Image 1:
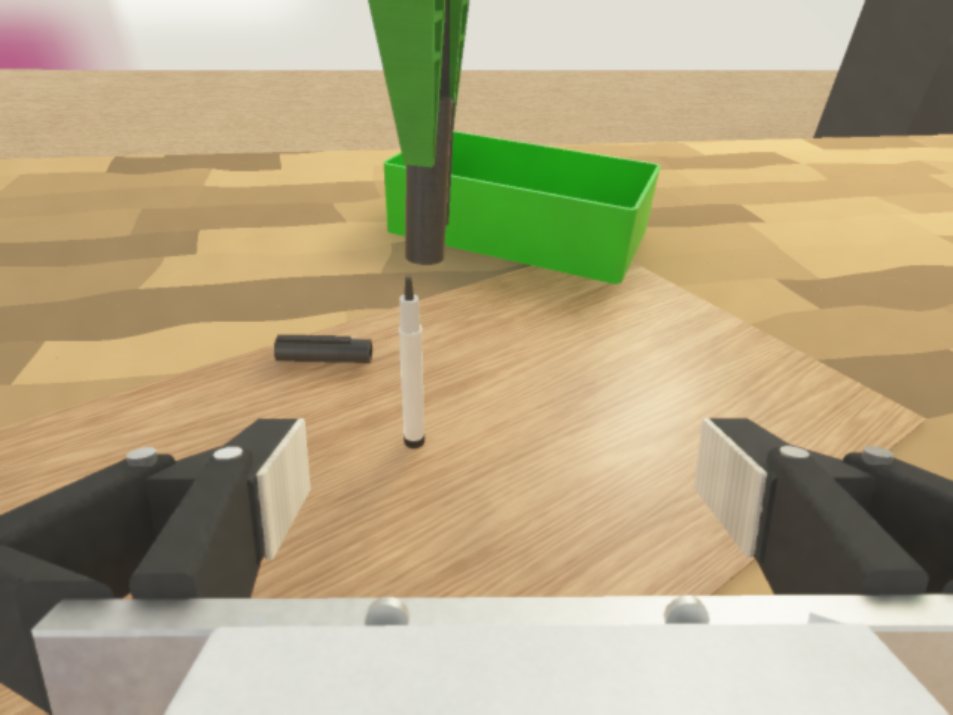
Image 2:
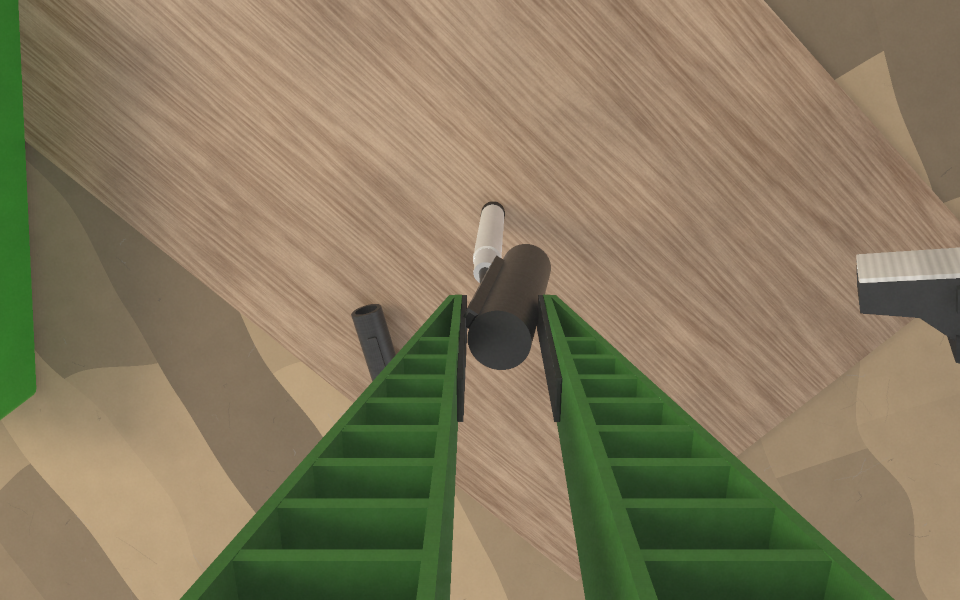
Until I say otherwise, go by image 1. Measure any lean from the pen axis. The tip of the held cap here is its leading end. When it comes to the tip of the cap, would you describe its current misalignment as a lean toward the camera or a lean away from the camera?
Toward
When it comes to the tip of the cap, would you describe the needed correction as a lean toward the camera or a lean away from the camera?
Away
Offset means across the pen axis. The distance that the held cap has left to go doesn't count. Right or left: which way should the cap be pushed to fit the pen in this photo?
It should be pushed to the left.
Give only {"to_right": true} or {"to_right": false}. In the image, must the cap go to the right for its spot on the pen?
{"to_right": false}
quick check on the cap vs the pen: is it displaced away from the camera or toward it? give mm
toward the camera, 15.1 mm
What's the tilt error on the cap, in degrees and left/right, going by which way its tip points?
3° left
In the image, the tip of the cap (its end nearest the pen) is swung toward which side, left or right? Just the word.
left
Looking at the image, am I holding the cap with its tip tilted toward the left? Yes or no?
Yes
